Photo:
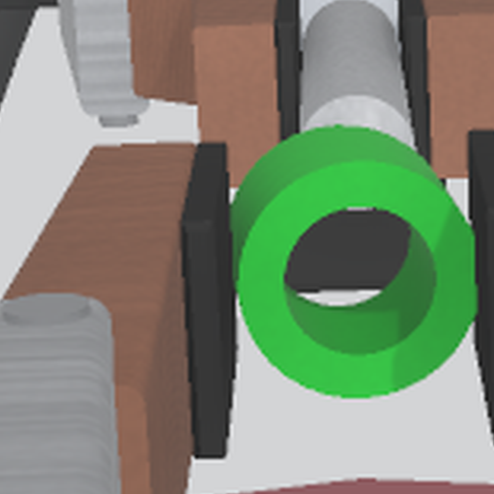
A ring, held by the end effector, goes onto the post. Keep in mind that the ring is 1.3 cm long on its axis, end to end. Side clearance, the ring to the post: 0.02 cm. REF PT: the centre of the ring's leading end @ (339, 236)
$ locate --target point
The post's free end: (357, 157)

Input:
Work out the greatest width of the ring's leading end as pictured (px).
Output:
229 px
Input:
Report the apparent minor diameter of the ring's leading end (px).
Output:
219 px
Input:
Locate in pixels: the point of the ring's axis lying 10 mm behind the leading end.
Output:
(354, 269)
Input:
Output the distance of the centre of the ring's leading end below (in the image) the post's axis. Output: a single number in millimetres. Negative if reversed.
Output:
0
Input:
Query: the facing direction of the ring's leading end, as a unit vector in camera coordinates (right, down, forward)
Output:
[-0.08, -0.24, 0.97]
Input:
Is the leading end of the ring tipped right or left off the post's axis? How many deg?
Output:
left, 6°
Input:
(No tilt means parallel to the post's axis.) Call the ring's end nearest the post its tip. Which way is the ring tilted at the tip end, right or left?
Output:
Left
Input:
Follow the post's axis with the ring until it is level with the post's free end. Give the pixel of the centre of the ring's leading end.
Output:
(337, 153)
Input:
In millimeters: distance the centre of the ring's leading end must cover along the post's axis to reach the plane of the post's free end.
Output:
Can't tell exactly from nearly end-on: roughly 20 to 43 mm. A side view would settle it.
